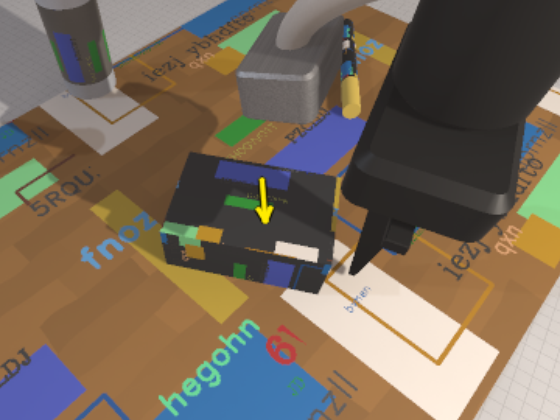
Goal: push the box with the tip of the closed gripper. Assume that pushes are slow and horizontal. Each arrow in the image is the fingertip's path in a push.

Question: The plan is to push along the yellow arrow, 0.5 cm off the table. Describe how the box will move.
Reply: It slides, and turns clockwise by about 15° (seen from above).
